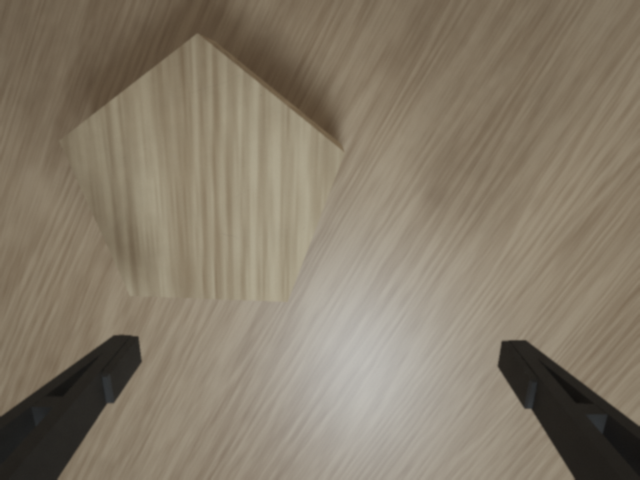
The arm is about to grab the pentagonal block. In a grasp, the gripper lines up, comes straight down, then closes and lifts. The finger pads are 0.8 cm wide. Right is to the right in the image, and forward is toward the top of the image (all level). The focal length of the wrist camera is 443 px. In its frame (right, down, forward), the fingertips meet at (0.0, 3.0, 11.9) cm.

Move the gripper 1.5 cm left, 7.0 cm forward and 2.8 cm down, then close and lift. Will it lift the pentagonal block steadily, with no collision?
No

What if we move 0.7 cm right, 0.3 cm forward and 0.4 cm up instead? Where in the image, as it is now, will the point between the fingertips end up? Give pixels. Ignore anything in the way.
(345, 349)
